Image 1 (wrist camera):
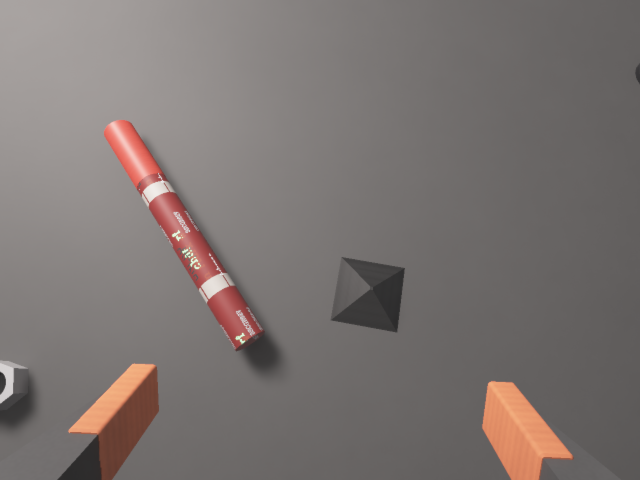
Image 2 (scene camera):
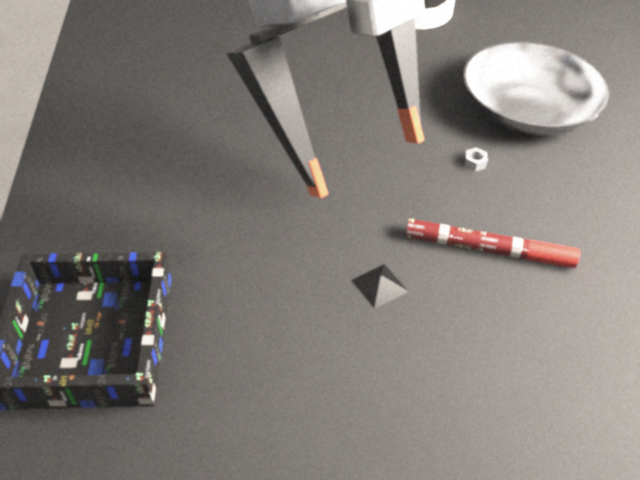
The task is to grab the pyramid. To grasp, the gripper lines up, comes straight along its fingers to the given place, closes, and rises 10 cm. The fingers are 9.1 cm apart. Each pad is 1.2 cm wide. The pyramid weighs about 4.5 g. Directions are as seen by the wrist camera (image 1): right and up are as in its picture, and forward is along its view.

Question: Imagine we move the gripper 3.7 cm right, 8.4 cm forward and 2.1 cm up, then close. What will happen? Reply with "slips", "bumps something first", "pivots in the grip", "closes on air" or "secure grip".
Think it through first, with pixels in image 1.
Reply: Open fingertips: (301, 283) and (489, 292)
Their height above the table: 1.0 cm
Way in: clear.
The fingers overlap it by 0.4 cm from their tips.
They meet a corner or a slope.
That's too steep for friction to hold.
Answer: slips
